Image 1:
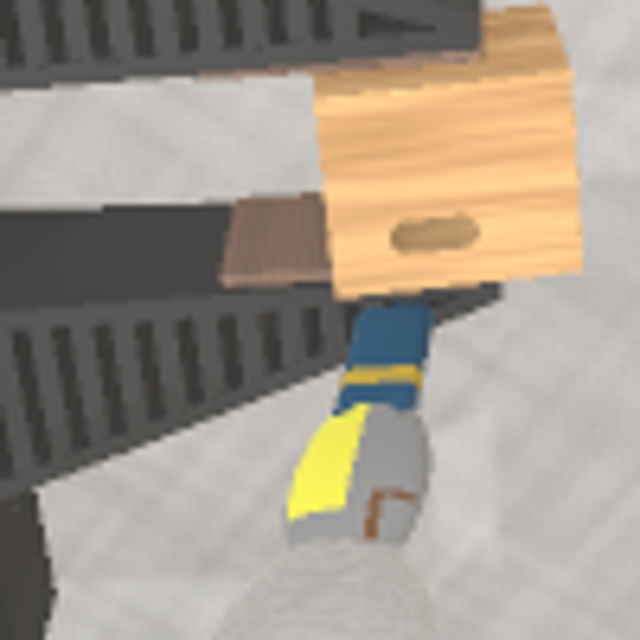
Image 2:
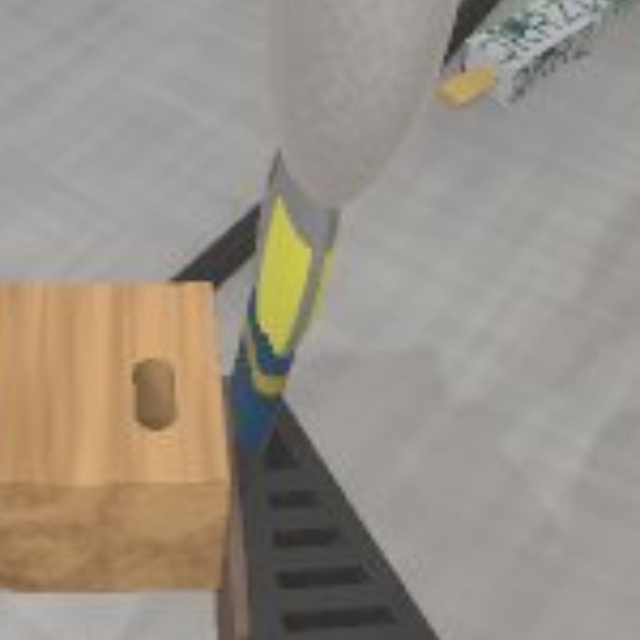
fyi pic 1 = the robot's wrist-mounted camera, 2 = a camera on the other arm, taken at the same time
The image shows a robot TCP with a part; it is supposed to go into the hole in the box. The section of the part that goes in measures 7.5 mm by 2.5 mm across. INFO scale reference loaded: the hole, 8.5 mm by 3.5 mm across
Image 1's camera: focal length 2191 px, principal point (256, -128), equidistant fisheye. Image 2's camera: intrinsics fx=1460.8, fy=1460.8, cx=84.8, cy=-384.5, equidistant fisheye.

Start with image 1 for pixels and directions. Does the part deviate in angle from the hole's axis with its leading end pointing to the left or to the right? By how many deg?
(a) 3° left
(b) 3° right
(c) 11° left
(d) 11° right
d

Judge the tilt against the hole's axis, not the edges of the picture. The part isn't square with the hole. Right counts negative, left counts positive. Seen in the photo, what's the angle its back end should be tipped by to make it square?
-11°

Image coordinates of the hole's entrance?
(434, 235)

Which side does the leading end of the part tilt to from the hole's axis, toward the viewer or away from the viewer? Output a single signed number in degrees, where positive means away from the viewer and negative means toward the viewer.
-3

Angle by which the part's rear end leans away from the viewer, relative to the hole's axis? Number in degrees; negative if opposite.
3

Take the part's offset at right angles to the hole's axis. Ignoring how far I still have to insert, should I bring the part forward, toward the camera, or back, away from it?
I should bring it forward.

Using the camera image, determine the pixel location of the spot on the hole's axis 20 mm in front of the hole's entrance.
(452, 342)

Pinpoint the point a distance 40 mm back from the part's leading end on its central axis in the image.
(335, 591)

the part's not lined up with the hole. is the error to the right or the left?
to the left

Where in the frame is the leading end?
(396, 316)

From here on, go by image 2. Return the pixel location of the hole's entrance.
(154, 393)

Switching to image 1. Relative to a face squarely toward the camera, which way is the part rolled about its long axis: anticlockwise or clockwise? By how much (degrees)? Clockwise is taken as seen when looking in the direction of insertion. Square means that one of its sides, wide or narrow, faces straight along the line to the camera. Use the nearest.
anticlockwise, 20°

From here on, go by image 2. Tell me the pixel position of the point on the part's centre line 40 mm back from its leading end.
(326, 106)

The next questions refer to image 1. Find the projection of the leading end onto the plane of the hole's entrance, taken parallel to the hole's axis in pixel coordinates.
(395, 308)

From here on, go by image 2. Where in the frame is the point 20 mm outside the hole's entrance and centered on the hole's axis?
(159, 226)

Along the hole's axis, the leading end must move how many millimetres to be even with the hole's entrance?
1 mm

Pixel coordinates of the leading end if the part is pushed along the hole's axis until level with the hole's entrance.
(246, 428)

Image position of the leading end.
(247, 417)

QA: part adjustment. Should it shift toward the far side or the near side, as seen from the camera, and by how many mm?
Far side, 4 mm

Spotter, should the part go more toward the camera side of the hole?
No
